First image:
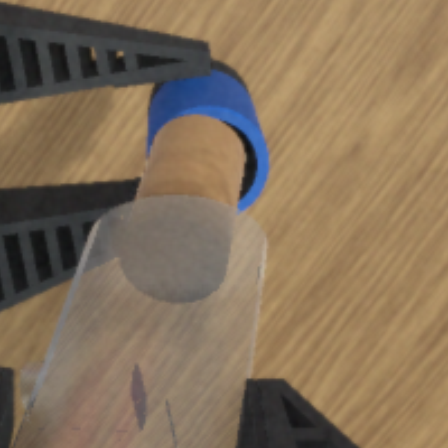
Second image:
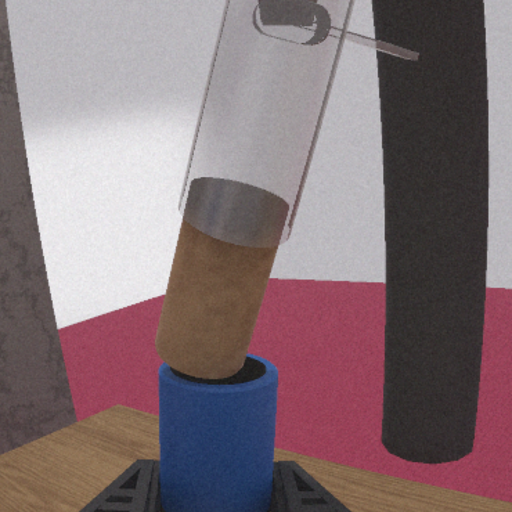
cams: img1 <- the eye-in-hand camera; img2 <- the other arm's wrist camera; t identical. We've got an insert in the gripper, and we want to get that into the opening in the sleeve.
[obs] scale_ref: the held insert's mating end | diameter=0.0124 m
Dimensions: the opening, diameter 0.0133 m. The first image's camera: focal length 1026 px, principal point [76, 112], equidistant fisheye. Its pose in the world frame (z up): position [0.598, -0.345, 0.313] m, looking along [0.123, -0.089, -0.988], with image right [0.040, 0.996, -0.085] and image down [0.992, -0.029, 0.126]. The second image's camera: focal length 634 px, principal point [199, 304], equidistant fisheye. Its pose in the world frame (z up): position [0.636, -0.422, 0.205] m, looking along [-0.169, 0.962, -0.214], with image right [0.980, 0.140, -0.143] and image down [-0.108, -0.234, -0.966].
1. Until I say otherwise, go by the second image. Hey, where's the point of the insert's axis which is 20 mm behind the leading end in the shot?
[234, 216]

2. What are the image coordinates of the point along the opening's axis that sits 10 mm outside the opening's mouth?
[219, 297]

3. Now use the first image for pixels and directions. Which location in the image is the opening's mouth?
[208, 166]

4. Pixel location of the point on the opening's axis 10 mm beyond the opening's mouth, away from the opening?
[211, 192]

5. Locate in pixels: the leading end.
[198, 153]

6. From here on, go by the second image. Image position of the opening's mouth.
[218, 367]

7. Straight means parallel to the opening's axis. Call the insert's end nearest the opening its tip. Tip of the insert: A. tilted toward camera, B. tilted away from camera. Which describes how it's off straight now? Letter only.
B

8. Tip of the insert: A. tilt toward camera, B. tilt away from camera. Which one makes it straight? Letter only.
A

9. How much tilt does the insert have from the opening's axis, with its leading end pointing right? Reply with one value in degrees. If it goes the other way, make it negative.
-12

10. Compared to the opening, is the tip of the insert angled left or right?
Left.

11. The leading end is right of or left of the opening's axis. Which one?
left

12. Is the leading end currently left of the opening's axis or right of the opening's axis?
left

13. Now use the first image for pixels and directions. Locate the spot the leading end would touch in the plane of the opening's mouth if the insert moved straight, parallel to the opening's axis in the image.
[197, 148]

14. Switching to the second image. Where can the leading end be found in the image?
[198, 354]

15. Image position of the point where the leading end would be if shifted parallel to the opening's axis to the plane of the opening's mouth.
[198, 369]

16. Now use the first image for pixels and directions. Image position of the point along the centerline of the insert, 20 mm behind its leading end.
[176, 245]

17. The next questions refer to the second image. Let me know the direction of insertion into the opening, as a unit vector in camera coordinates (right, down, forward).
[-0.01, 0.97, 0.24]

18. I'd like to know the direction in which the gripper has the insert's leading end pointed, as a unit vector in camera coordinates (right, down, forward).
[-0.22, 0.88, 0.42]

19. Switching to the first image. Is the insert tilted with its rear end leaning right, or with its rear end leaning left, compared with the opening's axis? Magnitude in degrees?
11° left

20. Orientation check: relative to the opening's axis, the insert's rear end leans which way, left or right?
left

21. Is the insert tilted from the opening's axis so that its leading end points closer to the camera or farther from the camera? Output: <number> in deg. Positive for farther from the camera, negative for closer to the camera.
-13

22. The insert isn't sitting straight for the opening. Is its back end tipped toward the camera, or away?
Away
